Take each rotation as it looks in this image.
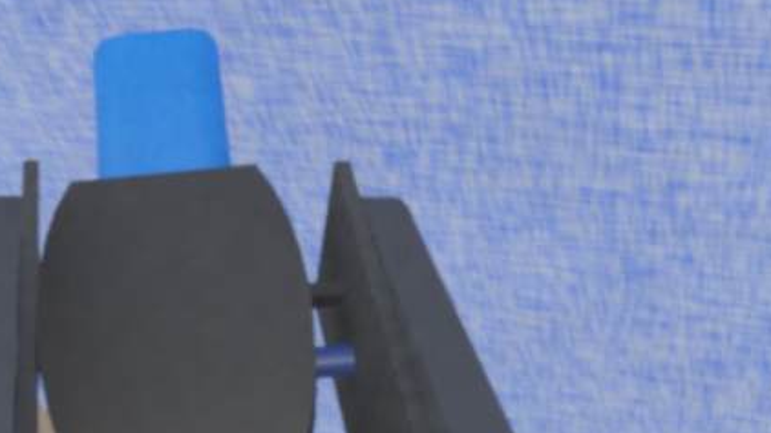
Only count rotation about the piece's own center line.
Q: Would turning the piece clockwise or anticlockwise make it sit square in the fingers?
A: clockwise
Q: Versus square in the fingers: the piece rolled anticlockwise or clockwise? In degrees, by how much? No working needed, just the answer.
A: anticlockwise, 10.1°
